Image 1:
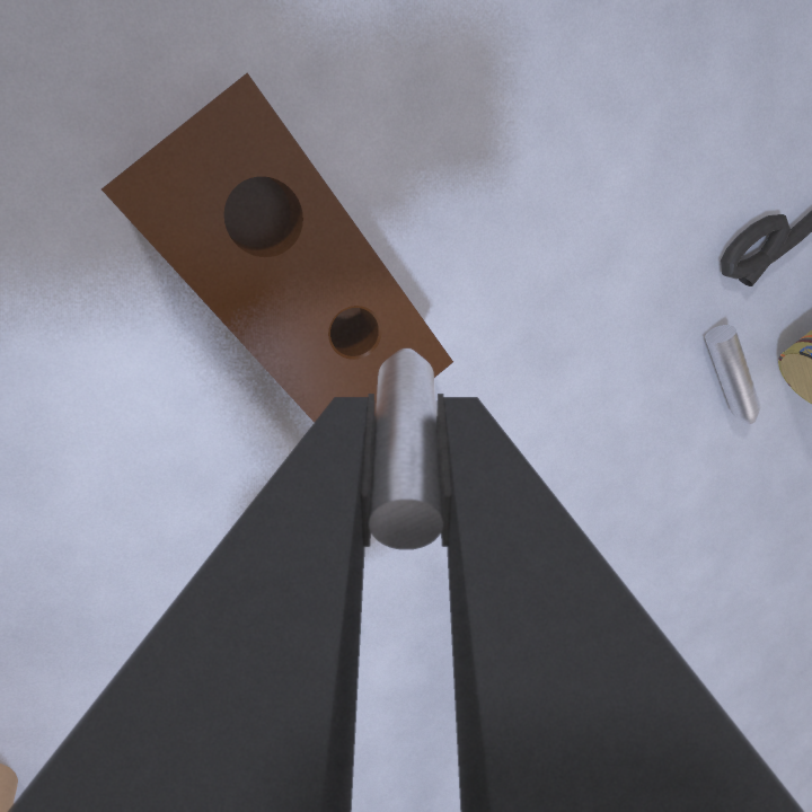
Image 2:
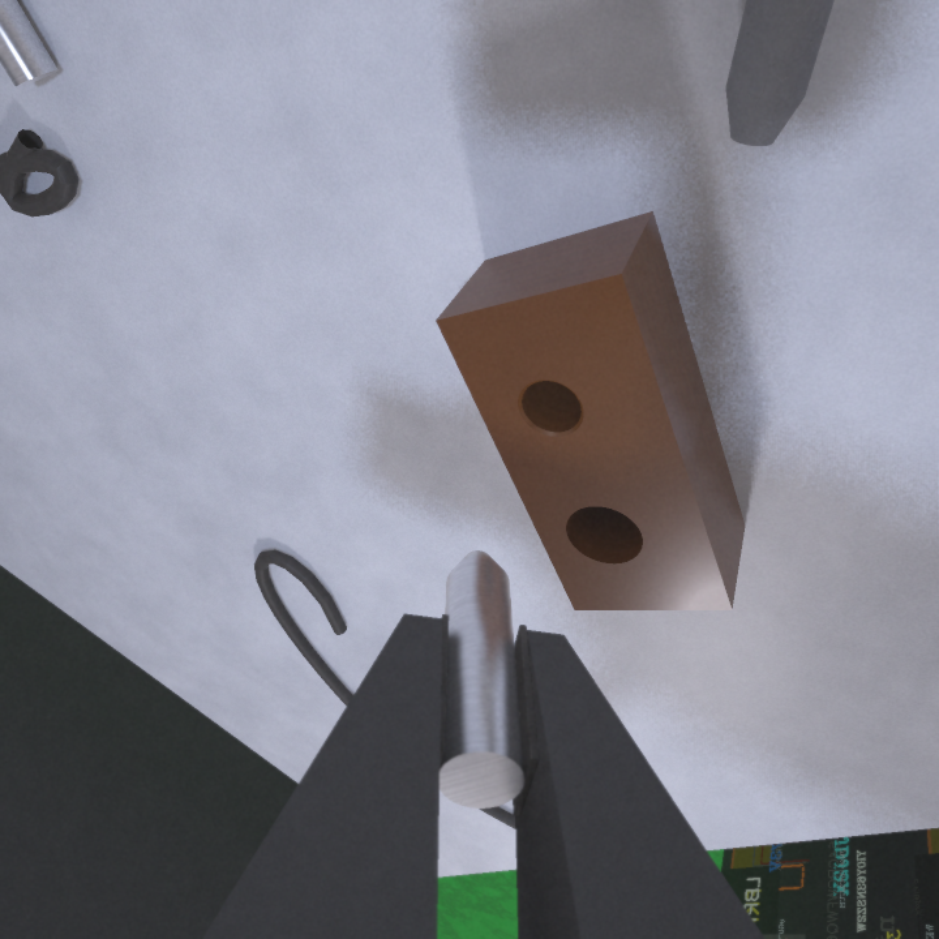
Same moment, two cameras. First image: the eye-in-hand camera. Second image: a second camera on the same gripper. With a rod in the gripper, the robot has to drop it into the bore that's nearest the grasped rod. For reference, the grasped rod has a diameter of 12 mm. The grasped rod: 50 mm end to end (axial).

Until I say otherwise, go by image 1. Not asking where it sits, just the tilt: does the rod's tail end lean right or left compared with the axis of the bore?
left

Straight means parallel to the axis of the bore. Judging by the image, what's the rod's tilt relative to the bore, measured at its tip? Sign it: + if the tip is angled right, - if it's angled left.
18.3°

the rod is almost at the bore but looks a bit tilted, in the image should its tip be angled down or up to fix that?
its tip should be angled down.

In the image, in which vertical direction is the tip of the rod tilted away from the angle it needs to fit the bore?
Up

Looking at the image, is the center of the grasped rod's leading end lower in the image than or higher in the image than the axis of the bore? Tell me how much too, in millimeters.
5.8 mm higher
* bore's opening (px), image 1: (355, 332)
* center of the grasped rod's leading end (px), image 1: (406, 358)
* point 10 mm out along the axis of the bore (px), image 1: (364, 342)
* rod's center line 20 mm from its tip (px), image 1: (406, 413)
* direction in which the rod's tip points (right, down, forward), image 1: [0.00, -0.60, 0.80]
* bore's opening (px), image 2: (550, 409)
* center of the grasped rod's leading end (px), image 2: (477, 561)
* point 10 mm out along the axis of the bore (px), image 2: (537, 434)
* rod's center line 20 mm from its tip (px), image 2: (478, 632)
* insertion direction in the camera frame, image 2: [0.36, -0.62, 0.70]
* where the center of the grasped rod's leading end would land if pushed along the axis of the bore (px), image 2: (545, 427)
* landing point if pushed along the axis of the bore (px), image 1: (354, 313)

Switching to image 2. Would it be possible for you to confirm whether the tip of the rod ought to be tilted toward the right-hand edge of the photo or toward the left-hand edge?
It ought to be tilted toward the right-hand edge.

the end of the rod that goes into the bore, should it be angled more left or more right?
right
